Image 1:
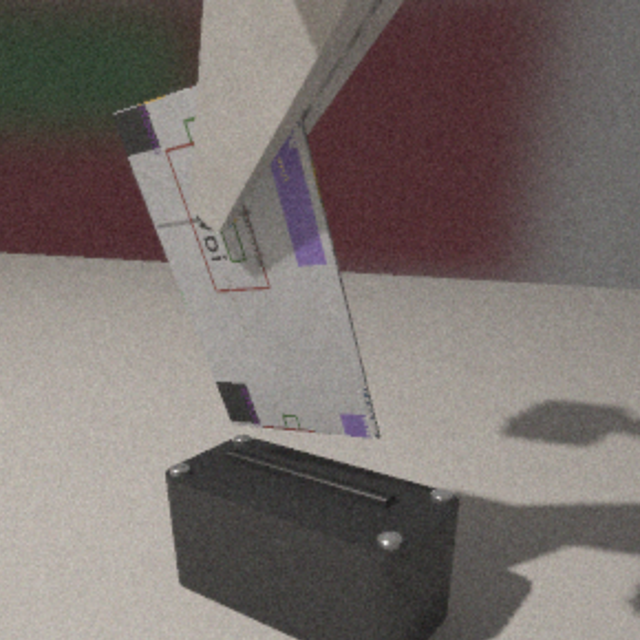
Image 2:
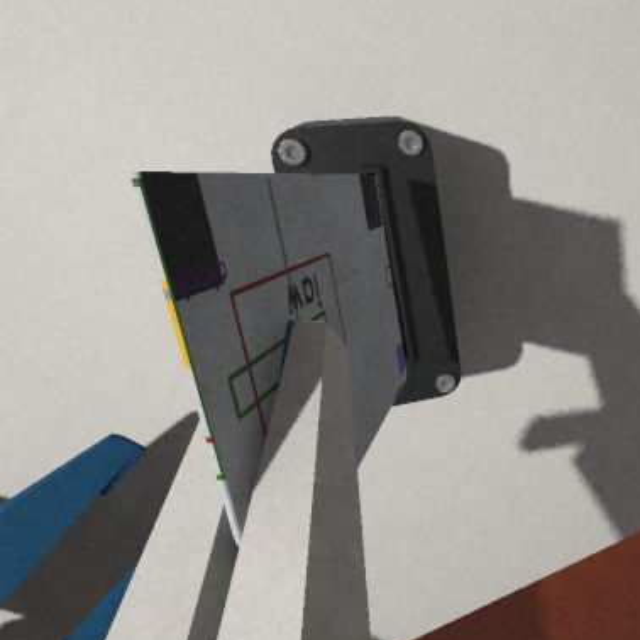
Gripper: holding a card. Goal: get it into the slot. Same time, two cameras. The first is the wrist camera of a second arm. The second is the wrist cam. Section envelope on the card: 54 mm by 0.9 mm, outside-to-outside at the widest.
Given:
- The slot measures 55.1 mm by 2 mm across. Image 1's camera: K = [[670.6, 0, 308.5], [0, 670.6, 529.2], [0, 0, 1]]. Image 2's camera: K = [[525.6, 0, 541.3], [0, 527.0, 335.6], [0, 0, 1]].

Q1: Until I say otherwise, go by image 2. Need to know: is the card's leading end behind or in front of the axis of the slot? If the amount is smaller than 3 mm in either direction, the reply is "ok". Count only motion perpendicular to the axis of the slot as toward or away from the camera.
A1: ok
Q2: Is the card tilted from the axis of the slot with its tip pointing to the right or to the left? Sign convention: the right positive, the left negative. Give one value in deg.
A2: 14
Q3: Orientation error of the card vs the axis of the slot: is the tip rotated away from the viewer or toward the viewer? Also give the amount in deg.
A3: 8 deg away
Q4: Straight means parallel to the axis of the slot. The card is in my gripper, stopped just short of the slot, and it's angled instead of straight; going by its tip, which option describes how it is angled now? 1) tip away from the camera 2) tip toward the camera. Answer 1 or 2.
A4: 1
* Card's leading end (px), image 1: [300, 430]
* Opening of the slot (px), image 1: [305, 471]
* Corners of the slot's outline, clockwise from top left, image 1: [233, 451], [238, 449], [386, 493], [383, 496]
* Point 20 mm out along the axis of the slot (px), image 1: [304, 406]
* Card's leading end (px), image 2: [391, 281]
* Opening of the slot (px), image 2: [390, 273]
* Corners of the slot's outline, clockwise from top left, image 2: [368, 174], [376, 174], [408, 357], [401, 358]
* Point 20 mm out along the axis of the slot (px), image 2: [393, 296]
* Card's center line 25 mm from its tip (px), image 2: [364, 303]
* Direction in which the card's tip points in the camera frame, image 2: [-0.05, -0.29, 0.96]
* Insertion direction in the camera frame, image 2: [-0.30, -0.40, 0.87]
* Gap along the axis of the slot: 12.3 mm
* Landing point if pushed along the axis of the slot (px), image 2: [389, 268]
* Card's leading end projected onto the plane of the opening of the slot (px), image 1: [301, 469]
